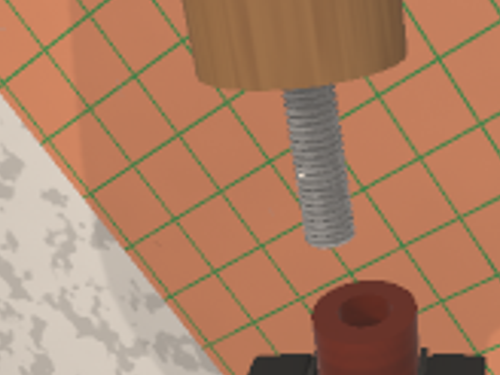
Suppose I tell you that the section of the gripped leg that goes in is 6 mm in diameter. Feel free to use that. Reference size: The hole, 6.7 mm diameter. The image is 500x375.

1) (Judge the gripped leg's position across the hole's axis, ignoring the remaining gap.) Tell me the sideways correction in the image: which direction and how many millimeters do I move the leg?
Right, 3.2 mm
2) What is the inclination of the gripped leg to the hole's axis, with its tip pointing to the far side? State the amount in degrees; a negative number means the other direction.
-5.5
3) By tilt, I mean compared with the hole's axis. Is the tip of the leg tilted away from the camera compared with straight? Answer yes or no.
no
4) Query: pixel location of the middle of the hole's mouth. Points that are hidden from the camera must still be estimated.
(364, 310)
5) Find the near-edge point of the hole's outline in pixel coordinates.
(366, 326)
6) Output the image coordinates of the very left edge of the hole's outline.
(337, 313)
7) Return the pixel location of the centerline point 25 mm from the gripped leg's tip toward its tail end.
(299, 28)
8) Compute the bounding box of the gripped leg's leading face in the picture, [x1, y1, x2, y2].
[306, 226, 355, 249]
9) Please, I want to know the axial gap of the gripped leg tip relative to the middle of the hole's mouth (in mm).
11.1 mm
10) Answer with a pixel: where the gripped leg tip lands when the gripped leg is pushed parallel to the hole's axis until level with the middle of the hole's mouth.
(338, 313)
